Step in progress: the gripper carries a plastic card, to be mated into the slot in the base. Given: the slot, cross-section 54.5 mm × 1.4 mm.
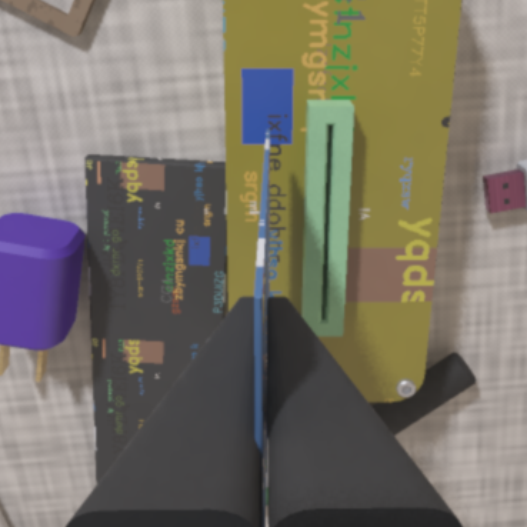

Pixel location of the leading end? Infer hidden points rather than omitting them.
(268, 233)

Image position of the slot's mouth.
(327, 228)

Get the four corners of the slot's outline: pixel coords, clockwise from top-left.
(328, 129), (333, 129), (326, 318), (321, 318)

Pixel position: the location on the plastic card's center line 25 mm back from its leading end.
(266, 276)

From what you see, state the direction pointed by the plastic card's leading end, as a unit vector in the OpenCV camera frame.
[0.01, -0.33, 0.94]

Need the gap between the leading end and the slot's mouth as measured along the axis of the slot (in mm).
3

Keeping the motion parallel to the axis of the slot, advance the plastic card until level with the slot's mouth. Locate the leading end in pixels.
(268, 228)

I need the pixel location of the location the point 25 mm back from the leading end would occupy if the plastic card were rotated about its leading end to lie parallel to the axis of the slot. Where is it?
(269, 276)

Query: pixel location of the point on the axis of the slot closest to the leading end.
(328, 233)

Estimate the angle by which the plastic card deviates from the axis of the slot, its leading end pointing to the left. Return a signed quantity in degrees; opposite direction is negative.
-1

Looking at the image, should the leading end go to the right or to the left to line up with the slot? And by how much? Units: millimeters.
15 mm right

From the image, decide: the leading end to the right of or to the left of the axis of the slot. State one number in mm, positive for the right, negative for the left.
-15

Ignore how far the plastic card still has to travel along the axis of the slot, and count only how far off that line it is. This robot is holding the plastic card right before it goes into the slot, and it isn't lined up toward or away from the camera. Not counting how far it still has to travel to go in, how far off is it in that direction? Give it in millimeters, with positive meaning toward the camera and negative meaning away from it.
+2 mm

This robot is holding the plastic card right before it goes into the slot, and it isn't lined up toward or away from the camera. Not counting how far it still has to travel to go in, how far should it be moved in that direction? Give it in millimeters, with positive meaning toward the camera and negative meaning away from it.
-2 mm
